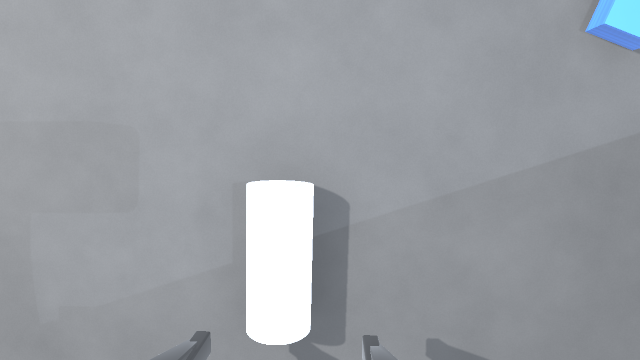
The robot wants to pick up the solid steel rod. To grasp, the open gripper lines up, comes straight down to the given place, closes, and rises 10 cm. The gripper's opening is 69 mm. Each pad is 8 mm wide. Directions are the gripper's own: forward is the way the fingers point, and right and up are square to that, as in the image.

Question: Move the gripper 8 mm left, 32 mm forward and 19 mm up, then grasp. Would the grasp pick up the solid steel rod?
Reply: Yes.
